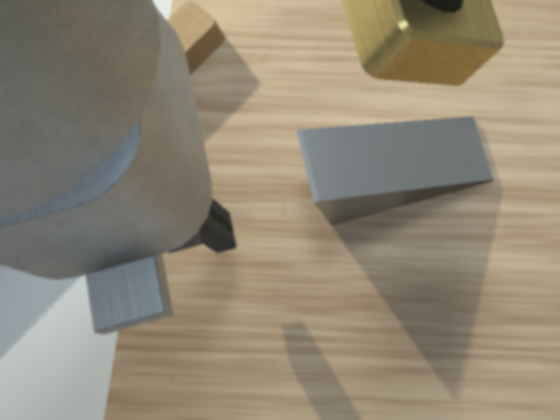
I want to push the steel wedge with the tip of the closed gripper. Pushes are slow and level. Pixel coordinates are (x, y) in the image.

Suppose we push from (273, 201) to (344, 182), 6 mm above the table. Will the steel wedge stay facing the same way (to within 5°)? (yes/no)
yes
